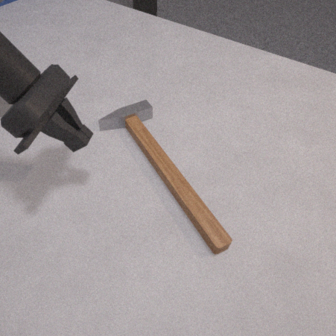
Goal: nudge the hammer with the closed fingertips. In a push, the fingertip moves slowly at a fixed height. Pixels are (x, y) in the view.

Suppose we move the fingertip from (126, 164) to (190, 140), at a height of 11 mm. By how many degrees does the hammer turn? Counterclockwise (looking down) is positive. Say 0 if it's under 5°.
44
